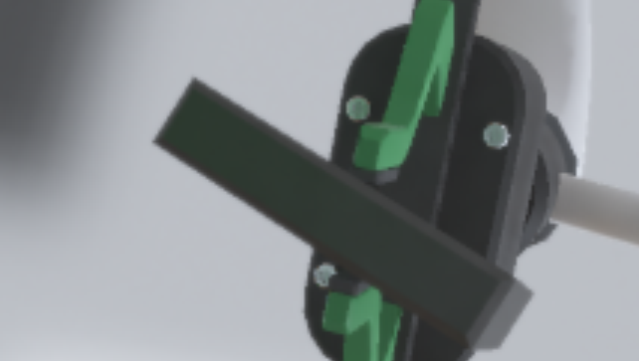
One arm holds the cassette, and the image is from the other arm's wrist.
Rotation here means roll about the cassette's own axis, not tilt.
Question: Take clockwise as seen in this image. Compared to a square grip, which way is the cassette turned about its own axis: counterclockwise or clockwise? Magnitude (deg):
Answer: 20° clockwise
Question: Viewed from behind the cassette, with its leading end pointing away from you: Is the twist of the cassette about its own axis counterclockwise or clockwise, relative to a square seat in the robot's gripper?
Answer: counterclockwise
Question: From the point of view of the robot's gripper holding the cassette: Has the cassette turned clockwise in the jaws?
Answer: no
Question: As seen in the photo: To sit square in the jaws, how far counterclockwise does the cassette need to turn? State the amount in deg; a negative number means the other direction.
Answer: 20
